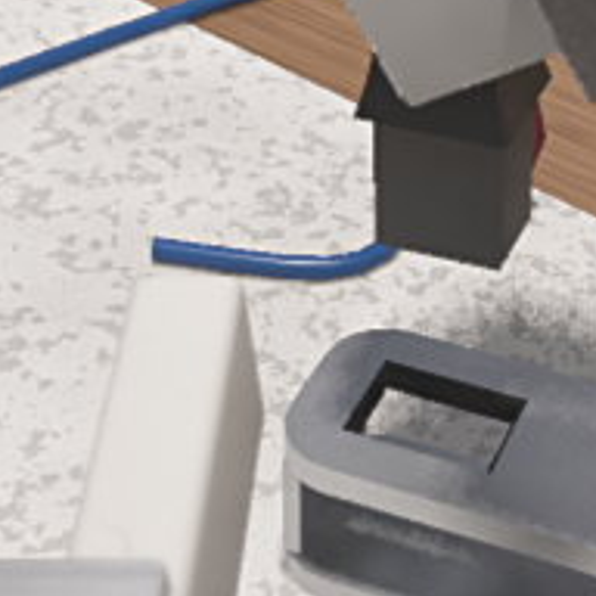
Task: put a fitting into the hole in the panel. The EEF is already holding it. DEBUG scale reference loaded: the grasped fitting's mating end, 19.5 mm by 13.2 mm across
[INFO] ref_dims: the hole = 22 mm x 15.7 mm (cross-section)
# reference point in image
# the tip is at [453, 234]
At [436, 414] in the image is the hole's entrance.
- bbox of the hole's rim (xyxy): [349, 364, 520, 467]
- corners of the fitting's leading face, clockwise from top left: [410, 200], [526, 224], [499, 271], [378, 245]
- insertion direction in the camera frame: [-0.09, 0.82, 0.56]
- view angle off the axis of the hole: 48°
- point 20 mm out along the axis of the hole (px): [443, 312]
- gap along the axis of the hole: 29.3 mm
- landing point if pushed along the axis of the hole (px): [442, 386]
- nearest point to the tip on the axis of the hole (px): [447, 261]
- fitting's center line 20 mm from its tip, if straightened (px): [461, 119]
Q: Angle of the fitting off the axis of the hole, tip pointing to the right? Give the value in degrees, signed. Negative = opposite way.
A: 3
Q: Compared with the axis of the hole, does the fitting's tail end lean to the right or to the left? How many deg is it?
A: left, 3°
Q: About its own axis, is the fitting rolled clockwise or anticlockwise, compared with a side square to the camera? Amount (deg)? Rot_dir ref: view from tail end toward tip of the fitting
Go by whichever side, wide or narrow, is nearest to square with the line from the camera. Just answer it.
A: clockwise, 20°
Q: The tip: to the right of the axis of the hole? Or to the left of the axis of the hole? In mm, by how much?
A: right, 0.7 mm
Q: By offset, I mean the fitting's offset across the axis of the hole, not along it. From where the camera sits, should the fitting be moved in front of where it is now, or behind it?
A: in front
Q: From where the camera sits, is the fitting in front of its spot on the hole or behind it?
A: behind
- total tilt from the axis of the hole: 3°
